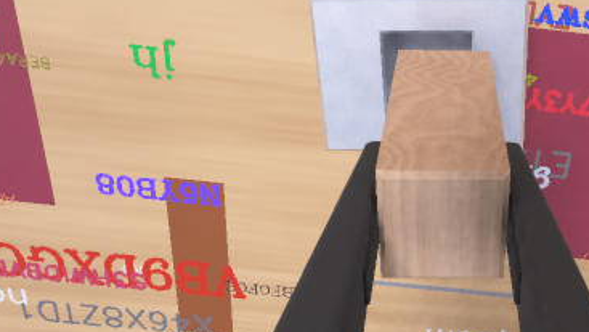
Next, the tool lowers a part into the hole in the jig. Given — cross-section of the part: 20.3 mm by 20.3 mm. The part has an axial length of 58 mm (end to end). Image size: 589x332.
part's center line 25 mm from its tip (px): (443, 138)
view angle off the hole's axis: 19.7°

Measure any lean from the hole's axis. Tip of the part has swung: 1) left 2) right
1

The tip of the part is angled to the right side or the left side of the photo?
It is angled to the left side.
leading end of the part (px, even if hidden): (443, 91)
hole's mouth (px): (428, 76)

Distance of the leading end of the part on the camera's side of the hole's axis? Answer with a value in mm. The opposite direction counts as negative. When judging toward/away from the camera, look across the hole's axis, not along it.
0
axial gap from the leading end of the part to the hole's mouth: 7 mm
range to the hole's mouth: 16.3 cm
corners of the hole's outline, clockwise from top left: (382, 33), (471, 33), (471, 116), (387, 116)
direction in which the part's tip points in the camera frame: [-0.03, -0.49, 0.87]
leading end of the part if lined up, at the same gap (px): (426, 86)
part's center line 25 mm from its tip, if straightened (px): (438, 135)

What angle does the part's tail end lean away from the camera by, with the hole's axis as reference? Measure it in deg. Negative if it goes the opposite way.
1.0

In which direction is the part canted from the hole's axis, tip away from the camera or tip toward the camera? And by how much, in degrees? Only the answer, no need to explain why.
1.0° toward
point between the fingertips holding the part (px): (443, 152)
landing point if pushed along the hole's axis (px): (444, 80)
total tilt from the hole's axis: 2.5°
